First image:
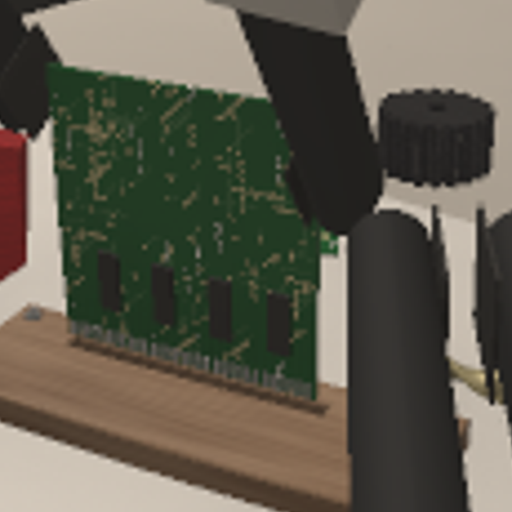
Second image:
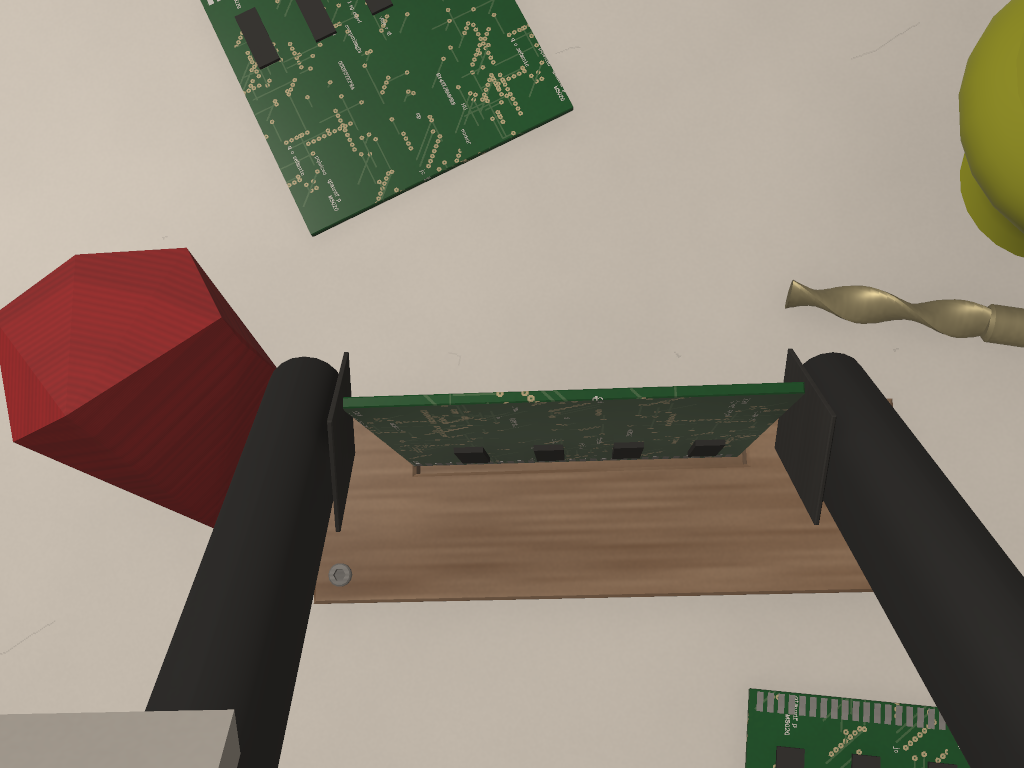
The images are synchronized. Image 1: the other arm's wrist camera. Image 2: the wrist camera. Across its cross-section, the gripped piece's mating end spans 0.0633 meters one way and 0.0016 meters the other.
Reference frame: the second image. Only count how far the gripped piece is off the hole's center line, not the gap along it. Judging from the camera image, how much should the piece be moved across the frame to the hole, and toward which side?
1 mm toward the right

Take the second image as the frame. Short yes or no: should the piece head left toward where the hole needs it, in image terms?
No

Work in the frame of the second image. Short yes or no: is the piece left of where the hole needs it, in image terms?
Yes
